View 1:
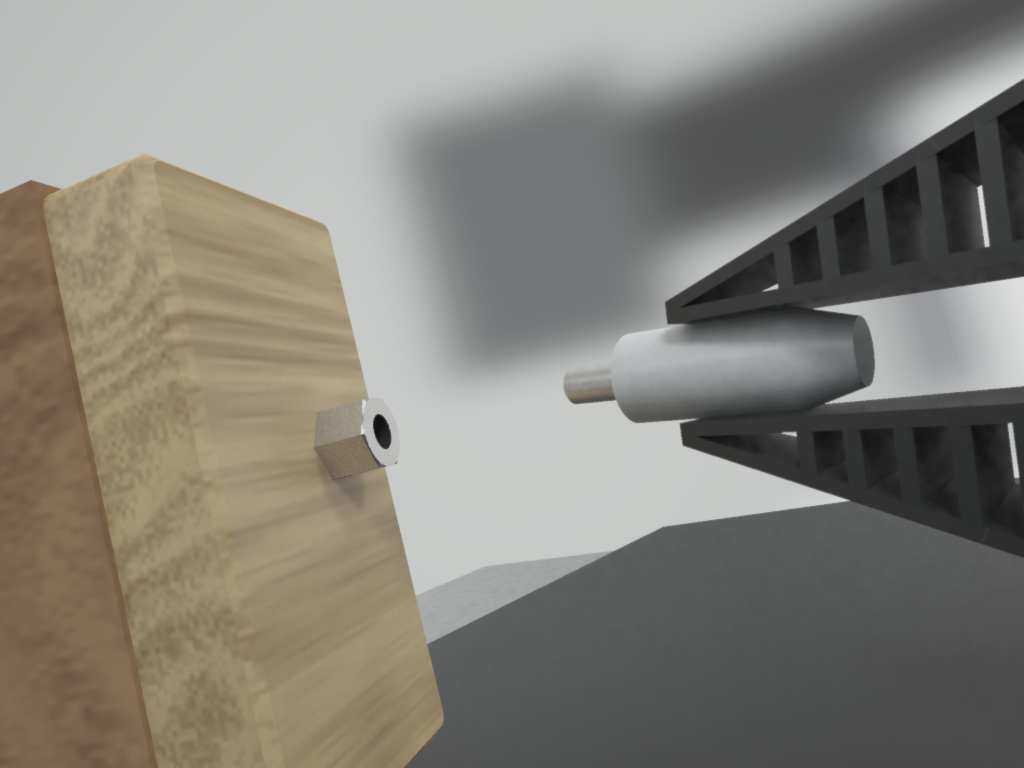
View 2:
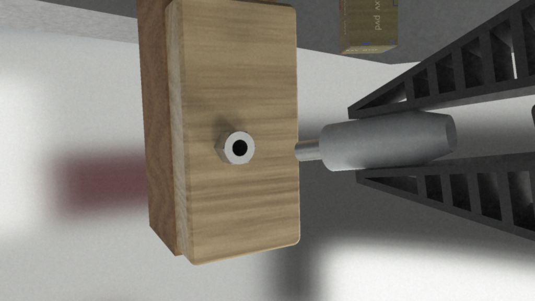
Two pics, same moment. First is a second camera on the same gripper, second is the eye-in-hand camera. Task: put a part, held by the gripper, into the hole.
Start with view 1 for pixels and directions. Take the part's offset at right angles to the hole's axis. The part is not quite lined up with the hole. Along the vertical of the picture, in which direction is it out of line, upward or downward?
Downward
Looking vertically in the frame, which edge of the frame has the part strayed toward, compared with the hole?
The bottom edge
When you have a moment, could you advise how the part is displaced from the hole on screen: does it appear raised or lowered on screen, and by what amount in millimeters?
Lowered, 0.9 mm
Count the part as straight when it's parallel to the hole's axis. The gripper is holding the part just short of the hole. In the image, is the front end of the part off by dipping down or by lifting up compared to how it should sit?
up
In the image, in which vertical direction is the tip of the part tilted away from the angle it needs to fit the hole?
Up
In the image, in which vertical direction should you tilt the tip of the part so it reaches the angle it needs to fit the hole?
Down
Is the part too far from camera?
No
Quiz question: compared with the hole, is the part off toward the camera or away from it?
Toward it
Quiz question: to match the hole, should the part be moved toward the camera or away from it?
Away from it
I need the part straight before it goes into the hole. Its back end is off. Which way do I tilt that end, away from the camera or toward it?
Away from the camera.
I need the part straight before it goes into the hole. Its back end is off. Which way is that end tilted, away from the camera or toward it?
Toward the camera.
